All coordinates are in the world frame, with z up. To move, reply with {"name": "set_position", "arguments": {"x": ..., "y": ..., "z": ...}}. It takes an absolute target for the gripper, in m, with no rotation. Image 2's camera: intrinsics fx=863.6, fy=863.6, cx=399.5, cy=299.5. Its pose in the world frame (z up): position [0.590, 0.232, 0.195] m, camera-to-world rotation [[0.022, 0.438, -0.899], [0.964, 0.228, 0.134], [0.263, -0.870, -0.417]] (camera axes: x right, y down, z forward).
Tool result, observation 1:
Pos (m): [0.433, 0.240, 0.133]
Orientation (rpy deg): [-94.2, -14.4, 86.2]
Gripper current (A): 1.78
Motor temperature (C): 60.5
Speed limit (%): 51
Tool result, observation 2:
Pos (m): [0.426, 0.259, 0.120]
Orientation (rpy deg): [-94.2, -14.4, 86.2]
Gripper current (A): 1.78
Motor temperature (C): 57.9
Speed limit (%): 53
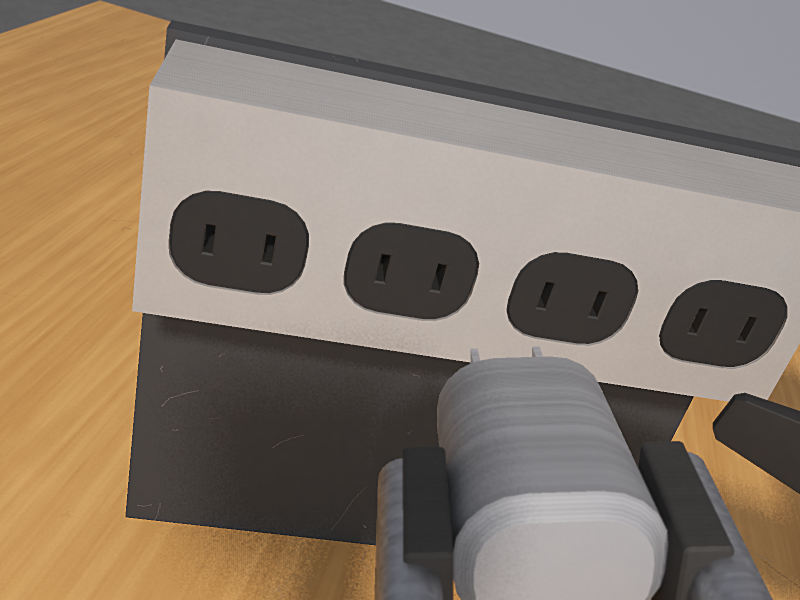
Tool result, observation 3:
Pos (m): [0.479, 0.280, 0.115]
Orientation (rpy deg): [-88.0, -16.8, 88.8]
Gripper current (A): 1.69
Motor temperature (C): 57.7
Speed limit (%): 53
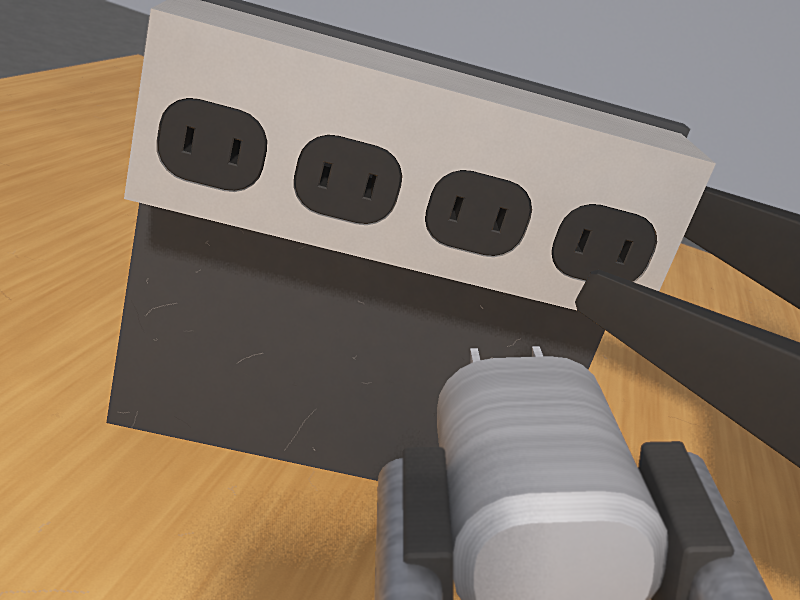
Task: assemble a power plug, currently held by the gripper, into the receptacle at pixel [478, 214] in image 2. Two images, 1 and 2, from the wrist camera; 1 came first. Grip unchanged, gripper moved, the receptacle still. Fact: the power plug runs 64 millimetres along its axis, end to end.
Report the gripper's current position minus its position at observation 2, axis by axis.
[0.053, 0.021, -0.005]
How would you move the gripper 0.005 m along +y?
{"name": "set_position", "arguments": {"x": 0.479, "y": 0.285, "z": 0.115}}
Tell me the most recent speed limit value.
53%
